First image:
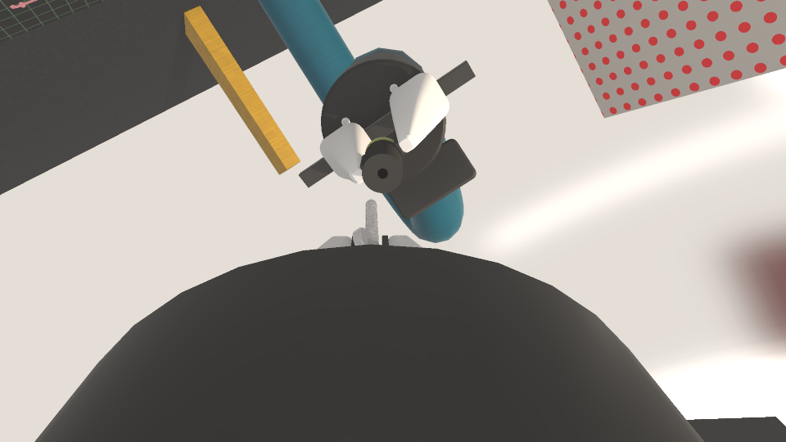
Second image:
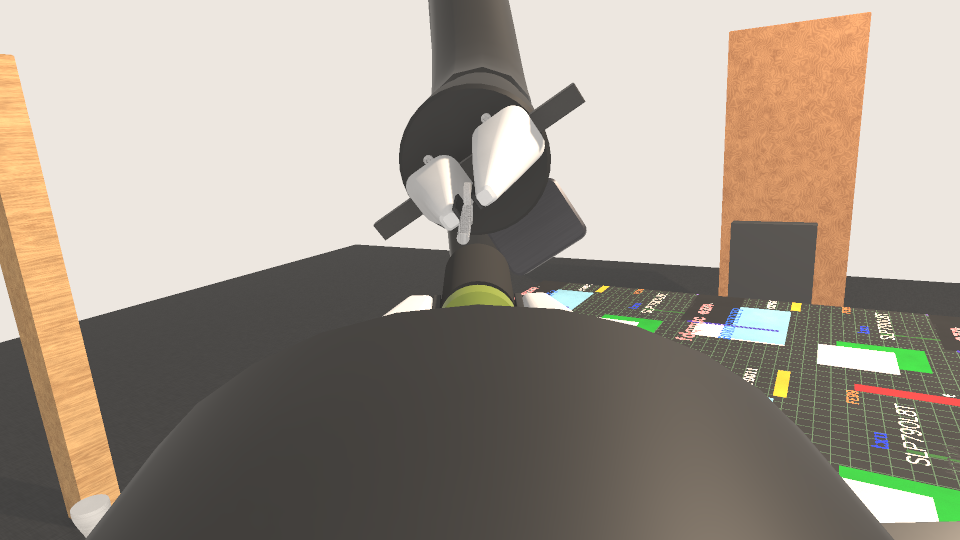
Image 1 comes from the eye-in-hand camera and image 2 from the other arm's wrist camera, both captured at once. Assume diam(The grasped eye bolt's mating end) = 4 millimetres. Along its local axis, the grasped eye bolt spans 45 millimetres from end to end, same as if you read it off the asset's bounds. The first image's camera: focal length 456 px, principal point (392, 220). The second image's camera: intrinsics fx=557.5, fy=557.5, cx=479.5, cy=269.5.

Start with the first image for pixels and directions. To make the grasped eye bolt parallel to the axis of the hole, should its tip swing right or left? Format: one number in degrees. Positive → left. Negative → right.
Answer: -2
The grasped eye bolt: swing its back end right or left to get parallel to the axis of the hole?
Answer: Left
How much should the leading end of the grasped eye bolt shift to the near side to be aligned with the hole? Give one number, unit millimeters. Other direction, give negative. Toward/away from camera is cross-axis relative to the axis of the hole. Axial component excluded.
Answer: 2.3
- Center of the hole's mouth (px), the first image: (382, 173)
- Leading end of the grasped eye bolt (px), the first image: (371, 204)
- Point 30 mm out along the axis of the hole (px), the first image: (381, 200)
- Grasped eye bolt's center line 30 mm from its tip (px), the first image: (371, 241)
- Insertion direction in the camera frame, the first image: [-0.01, -0.40, 0.92]
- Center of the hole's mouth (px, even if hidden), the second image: (477, 273)
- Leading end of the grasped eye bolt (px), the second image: (462, 239)
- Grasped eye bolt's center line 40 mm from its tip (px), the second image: (468, 202)
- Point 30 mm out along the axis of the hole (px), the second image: (476, 236)
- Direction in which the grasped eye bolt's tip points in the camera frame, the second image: [-0.02, 0.40, -0.92]
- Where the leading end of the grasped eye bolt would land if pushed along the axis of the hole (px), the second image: (461, 275)
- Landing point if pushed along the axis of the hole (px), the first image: (373, 178)
